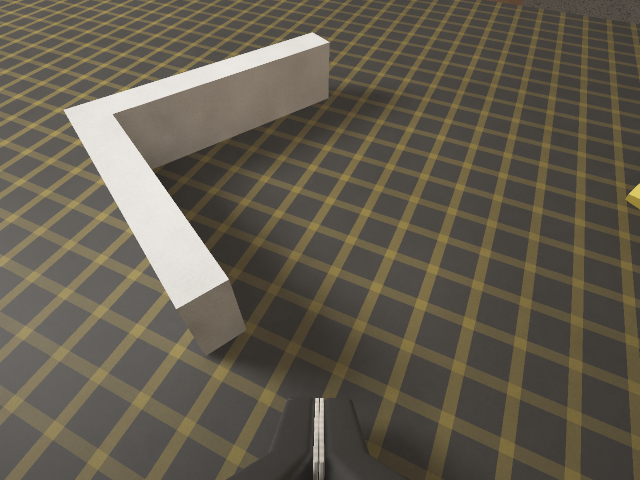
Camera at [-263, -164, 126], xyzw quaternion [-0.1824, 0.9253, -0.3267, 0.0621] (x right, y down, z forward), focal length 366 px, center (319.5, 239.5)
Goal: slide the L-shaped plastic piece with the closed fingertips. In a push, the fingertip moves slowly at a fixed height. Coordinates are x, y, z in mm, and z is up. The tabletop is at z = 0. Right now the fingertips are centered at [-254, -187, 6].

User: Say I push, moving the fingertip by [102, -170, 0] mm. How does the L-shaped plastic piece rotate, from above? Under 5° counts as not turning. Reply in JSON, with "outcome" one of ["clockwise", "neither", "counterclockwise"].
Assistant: {"outcome": "counterclockwise"}
